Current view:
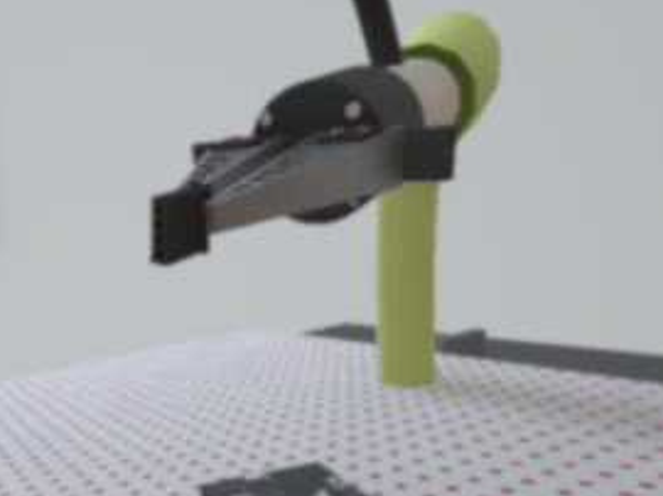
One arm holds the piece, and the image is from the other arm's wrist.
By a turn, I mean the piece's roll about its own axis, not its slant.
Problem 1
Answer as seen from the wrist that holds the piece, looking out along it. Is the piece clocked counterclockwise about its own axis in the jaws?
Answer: Yes

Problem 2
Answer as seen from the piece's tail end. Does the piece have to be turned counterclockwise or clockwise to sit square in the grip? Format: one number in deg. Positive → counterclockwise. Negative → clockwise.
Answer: -6.4
